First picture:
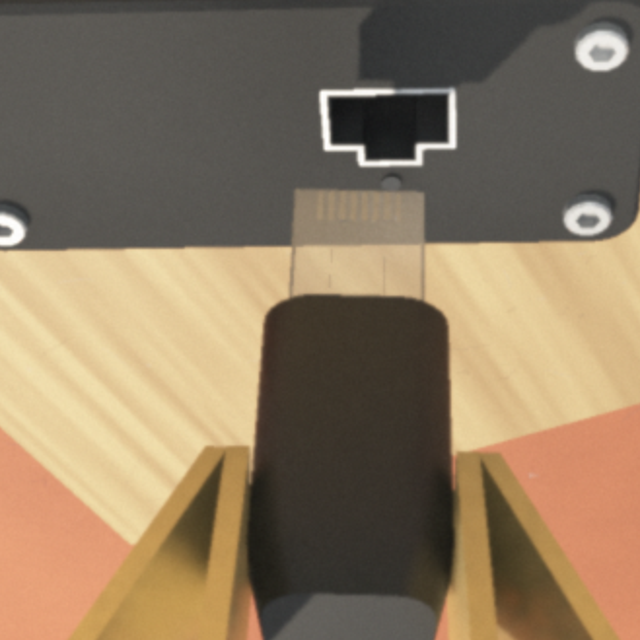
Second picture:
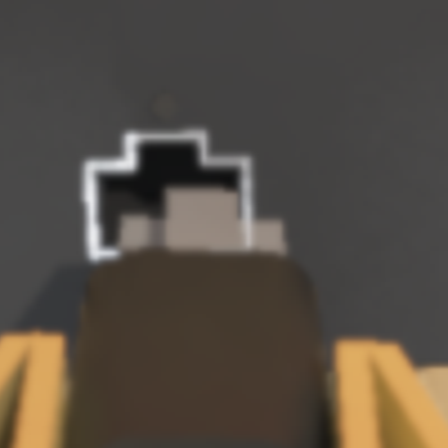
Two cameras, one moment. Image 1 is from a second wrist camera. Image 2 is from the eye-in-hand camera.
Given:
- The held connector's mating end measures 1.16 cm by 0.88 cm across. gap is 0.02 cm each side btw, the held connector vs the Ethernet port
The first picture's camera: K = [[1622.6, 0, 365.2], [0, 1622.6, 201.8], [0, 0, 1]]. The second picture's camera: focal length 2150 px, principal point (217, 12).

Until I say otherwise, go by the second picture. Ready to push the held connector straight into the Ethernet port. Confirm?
Not yet. Twist the held connector 3.5 deg counterclockwise, as seen from its tail end. Shift the held connector 2.7 mm left. Then slide it straight in.
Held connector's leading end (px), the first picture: (359, 213)
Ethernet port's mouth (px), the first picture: (388, 119)
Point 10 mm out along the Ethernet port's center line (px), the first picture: (388, 193)
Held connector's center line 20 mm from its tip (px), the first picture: (354, 387)
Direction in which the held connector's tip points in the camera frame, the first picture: [0.02, -0.72, 0.70]
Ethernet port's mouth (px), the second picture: (169, 207)
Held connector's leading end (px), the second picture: (201, 261)
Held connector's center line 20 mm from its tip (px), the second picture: (199, 366)
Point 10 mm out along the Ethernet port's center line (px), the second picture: (166, 249)
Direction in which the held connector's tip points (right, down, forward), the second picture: [0.00, -0.23, 0.97]
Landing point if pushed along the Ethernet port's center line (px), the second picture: (202, 207)
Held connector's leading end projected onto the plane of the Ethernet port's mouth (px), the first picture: (361, 119)
